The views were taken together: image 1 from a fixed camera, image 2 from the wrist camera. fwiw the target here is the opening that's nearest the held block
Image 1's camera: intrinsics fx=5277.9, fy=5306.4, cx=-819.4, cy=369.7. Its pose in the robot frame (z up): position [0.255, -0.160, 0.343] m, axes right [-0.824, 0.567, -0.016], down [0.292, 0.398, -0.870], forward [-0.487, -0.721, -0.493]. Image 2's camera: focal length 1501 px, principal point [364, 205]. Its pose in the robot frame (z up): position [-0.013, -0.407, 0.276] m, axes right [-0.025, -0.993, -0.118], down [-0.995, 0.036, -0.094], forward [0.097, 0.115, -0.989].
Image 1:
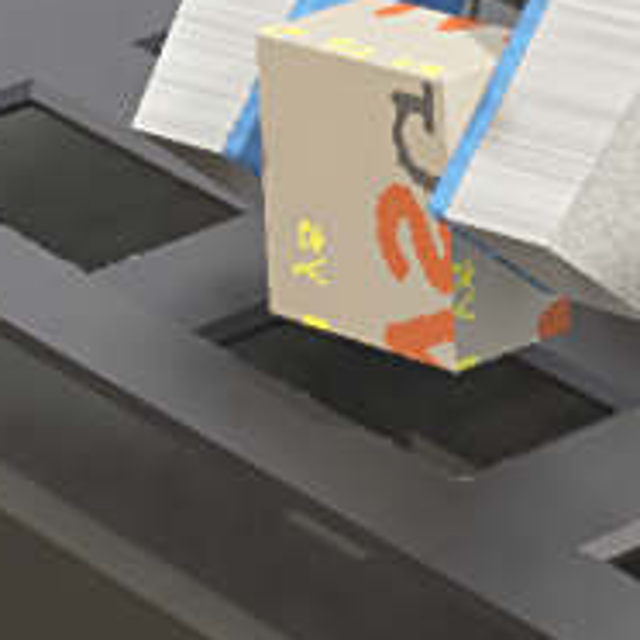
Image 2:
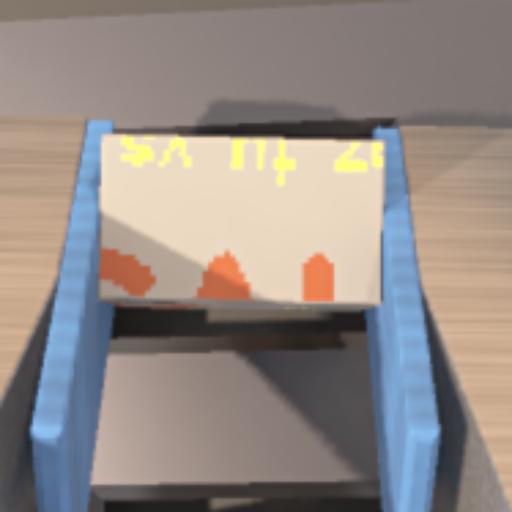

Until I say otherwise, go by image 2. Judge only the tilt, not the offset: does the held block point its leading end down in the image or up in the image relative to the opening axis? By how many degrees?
0 degrees

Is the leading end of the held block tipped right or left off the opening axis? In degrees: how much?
left, 11 degrees

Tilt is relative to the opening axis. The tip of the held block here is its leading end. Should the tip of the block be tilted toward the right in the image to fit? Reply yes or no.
yes

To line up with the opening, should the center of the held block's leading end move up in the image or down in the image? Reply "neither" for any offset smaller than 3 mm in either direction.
neither

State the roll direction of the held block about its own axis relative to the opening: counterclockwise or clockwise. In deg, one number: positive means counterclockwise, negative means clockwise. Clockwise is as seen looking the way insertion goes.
-2

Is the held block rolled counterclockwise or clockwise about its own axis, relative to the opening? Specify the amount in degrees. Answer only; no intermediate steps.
clockwise, 2 degrees
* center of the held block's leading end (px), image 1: [418, 322]
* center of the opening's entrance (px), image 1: [415, 366]
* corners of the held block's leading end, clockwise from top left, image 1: [270, 313], [382, 273], [569, 330], [455, 373]
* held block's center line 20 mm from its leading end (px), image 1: [406, 54]
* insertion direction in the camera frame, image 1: [0.02, 0.87, 0.49]
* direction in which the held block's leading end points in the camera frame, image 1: [0.12, 0.93, 0.34]
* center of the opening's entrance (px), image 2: [240, 236]
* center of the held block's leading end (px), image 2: [242, 240]
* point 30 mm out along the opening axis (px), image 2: [145, 201]
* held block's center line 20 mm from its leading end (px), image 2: [242, 221]
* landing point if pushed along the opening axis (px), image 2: [249, 243]
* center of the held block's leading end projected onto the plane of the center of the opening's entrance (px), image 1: [413, 360]
